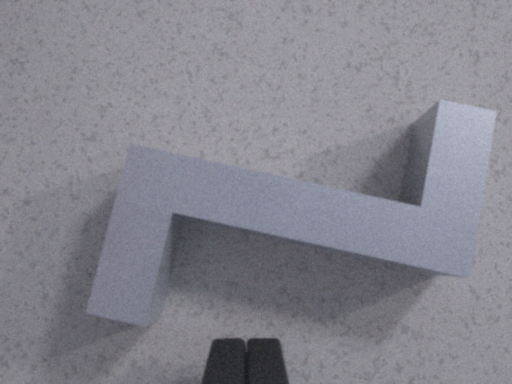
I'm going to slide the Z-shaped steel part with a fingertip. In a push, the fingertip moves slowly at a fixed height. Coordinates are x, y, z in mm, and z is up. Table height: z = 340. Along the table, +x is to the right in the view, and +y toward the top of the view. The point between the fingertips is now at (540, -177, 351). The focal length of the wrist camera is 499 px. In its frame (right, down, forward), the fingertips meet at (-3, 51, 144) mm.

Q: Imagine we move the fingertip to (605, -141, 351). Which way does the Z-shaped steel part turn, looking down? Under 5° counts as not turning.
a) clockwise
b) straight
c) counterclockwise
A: c

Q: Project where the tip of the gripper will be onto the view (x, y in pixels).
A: (462, 244)

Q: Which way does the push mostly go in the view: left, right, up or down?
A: right

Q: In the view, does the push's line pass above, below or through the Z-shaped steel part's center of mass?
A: Below it

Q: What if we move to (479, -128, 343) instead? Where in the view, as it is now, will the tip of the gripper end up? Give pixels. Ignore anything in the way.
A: (55, 203)
